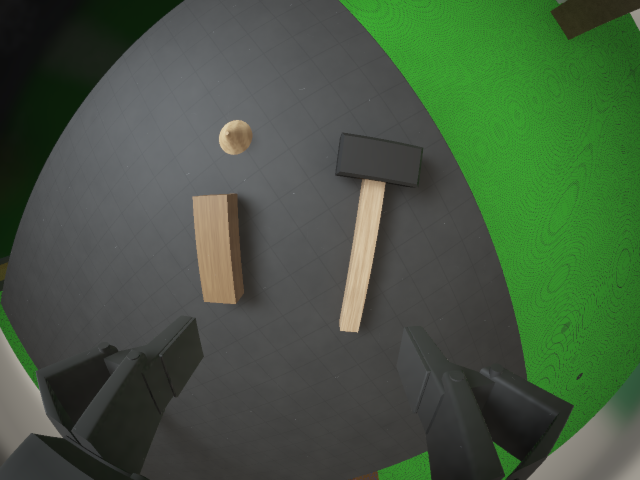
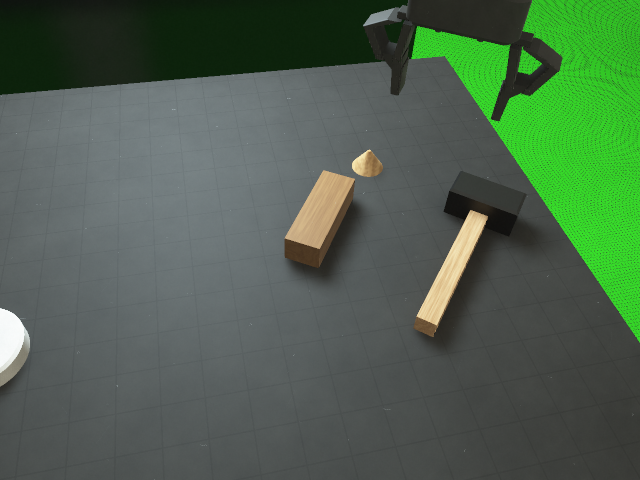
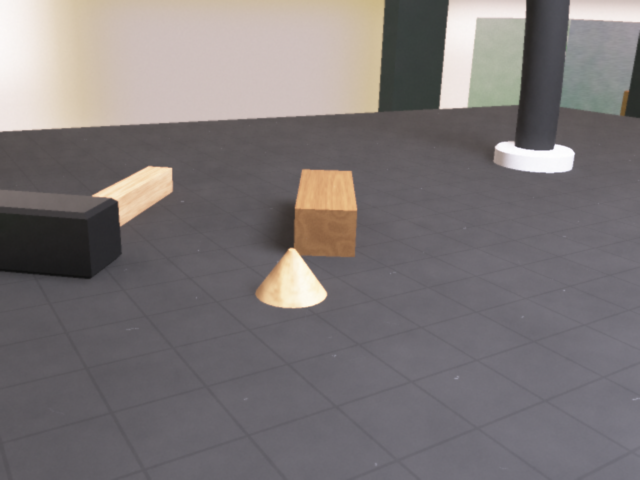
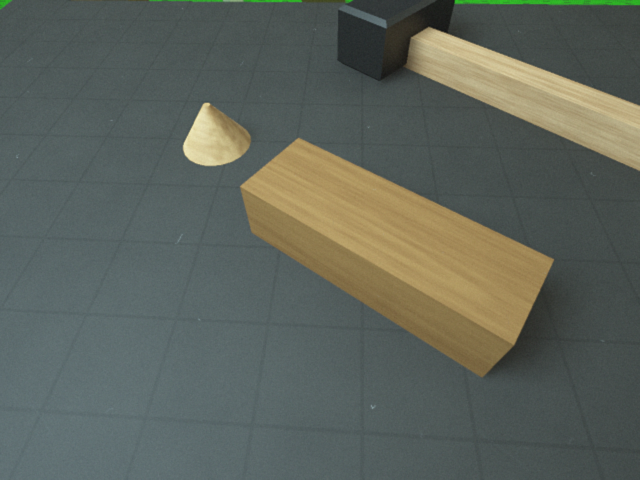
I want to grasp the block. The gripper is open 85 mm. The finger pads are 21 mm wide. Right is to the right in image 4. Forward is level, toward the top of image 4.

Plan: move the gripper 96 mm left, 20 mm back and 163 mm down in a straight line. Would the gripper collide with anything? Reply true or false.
false
